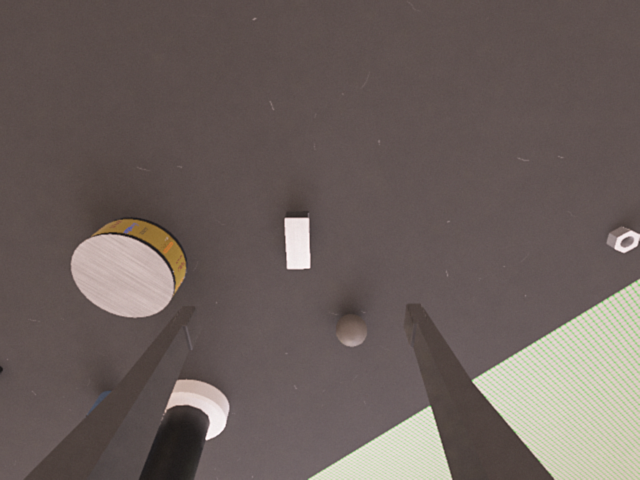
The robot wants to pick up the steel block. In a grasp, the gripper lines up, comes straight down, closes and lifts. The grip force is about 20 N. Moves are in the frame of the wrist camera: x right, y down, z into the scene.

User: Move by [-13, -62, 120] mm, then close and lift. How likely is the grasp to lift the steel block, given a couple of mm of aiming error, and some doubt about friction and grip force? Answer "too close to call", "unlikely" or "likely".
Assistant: likely

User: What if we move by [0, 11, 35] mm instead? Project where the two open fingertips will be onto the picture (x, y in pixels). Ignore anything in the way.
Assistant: [218, 322] and [390, 320]

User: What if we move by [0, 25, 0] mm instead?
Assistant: [199, 366] and [404, 364]

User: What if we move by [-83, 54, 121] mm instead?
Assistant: [154, 347] and [275, 345]

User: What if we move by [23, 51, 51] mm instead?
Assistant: [261, 376] and [420, 374]
